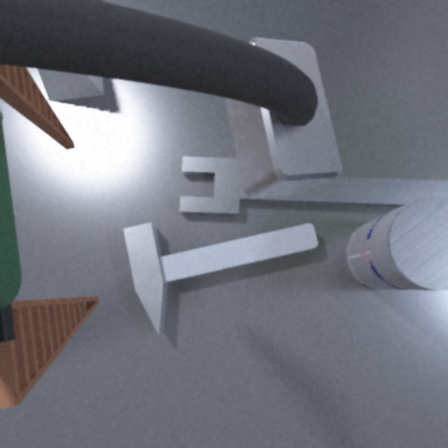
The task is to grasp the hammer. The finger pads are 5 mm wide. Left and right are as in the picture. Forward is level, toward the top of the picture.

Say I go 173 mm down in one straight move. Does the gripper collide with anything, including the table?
Yes.
